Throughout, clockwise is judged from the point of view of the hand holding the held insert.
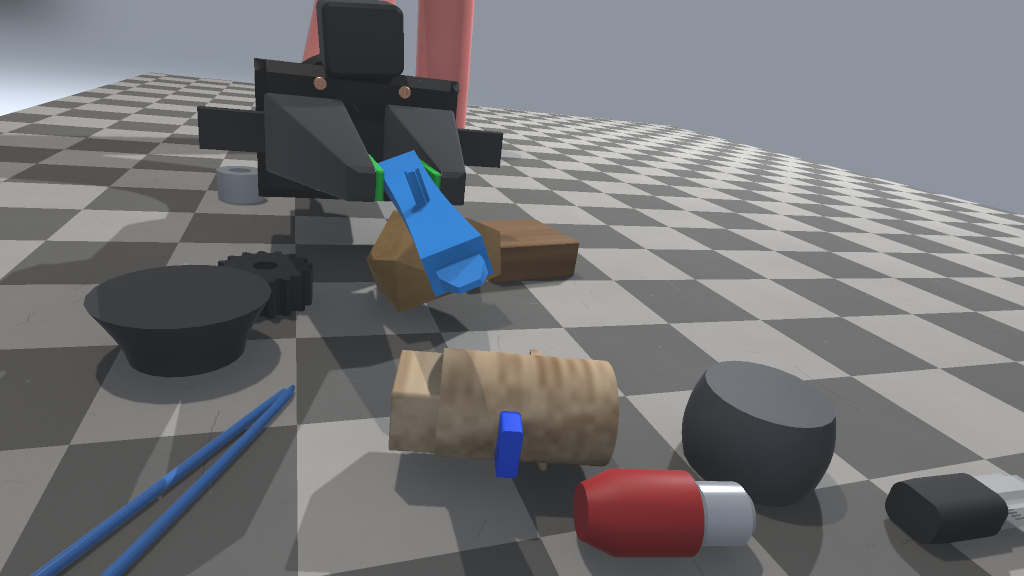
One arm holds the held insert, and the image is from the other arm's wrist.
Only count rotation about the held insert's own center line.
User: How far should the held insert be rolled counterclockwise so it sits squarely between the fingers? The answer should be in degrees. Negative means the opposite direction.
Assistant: 23.8
